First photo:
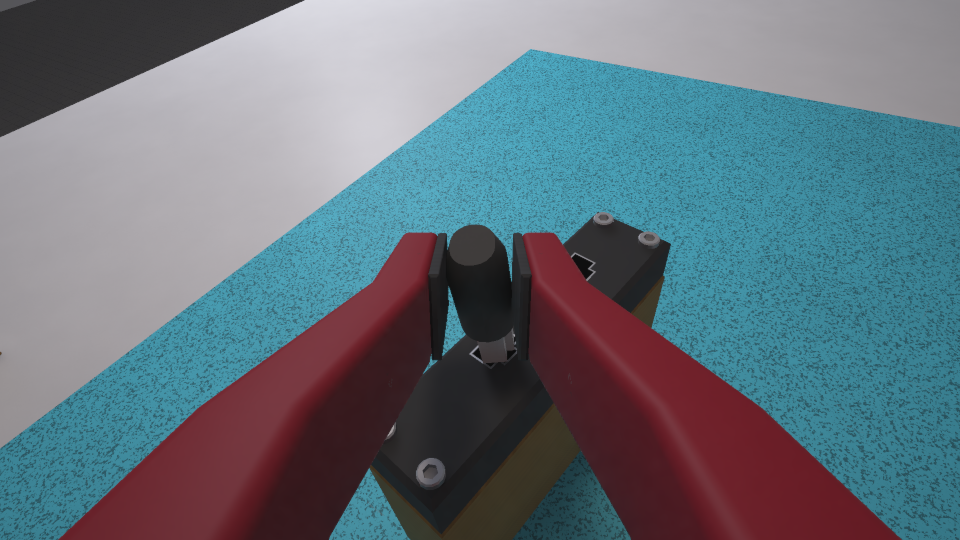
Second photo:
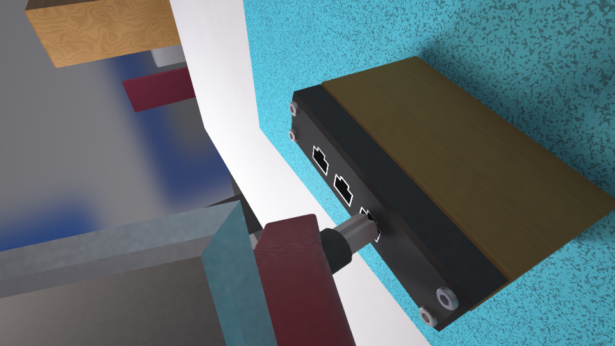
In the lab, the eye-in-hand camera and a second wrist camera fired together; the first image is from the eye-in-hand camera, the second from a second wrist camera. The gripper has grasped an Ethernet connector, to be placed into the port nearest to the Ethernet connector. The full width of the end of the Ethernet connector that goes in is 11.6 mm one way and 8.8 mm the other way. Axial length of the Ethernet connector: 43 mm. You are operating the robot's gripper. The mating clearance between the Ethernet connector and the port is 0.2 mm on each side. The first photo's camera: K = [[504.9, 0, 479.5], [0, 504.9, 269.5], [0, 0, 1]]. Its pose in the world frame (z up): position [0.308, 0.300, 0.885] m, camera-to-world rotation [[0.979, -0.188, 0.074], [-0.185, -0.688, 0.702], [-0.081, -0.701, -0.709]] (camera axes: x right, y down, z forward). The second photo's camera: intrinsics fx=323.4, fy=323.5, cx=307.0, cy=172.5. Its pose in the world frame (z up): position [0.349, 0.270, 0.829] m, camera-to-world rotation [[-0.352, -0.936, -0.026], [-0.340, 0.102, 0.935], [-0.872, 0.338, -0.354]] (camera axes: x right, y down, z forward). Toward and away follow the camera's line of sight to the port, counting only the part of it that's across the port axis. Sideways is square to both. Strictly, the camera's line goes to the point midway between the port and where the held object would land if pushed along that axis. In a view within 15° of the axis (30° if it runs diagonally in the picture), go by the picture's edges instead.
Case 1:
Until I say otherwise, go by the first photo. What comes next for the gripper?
Tilt the Ethernet connector's tail end 3° right and 7° away from the camera, pivoting on its tip. Twist it 42° clockwise, as seen from its tail end. Then push it straight in.
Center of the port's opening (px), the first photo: (495, 346)
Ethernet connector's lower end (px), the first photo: (494, 344)
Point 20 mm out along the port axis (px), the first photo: (490, 299)
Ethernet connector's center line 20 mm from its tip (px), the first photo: (485, 304)
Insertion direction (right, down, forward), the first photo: [0.08, 0.70, 0.71]
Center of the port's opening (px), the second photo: (369, 224)
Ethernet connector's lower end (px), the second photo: (367, 225)
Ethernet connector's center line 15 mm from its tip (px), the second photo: (338, 244)
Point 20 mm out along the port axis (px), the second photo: (326, 245)
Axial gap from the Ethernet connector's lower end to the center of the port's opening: 1.0 mm
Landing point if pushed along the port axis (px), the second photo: (369, 224)
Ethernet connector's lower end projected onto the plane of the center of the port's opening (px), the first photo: (494, 346)
